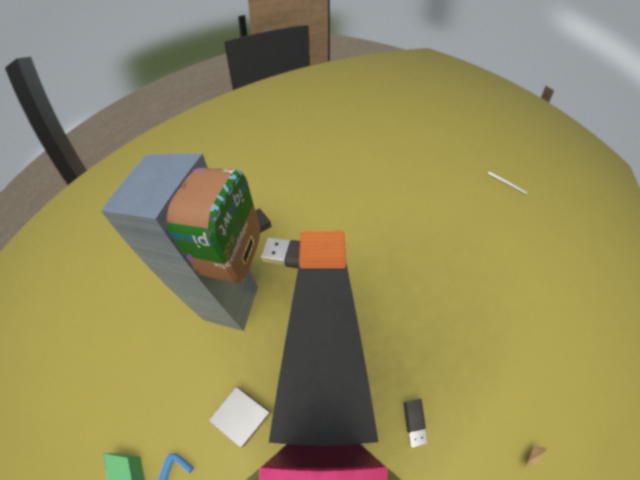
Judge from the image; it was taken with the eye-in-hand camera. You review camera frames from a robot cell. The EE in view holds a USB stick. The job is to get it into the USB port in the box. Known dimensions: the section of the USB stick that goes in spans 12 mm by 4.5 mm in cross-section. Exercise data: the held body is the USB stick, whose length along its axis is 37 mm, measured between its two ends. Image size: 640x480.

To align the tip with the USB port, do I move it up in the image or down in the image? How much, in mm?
down, 1.8 mm

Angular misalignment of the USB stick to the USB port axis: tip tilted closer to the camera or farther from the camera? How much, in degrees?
farther, 0.4°

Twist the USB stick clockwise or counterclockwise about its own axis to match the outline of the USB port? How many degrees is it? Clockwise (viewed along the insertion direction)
0.0°

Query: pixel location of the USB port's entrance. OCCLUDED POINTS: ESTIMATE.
(248, 250)

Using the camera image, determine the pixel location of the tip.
(265, 249)

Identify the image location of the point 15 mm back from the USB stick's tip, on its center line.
(293, 253)

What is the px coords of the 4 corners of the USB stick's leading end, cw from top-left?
(267, 237), (269, 242), (262, 261), (260, 256)

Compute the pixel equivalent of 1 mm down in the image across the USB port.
1.9

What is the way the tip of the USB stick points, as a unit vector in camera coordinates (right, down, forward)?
[-0.98, -0.13, 0.12]

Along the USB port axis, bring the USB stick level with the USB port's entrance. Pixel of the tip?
(248, 246)
